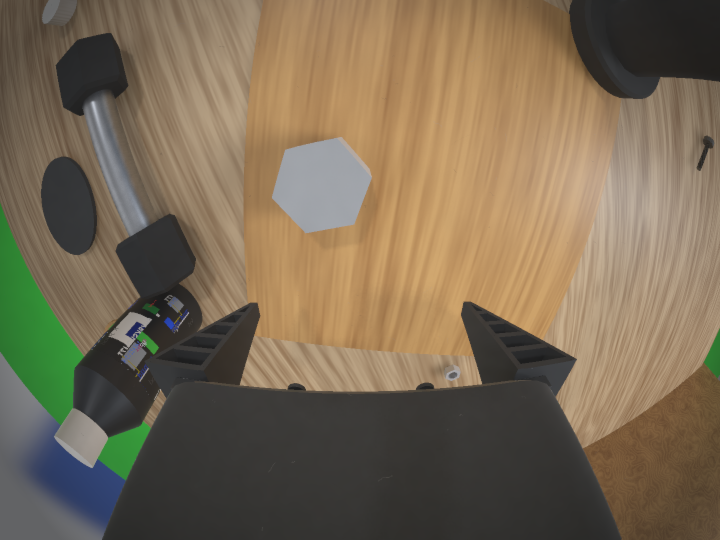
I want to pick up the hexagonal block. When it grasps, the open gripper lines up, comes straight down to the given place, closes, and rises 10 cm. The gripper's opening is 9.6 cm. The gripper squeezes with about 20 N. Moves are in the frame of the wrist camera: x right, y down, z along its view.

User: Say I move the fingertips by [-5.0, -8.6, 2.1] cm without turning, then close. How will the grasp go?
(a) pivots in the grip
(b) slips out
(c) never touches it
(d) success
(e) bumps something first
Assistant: e

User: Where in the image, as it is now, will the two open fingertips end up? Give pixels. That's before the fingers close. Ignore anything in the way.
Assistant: [200, 160] and [356, 148]

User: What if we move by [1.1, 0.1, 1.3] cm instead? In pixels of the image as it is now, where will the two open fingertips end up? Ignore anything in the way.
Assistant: [288, 308] and [473, 306]

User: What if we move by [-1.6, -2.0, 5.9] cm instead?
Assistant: [265, 267] and [408, 266]
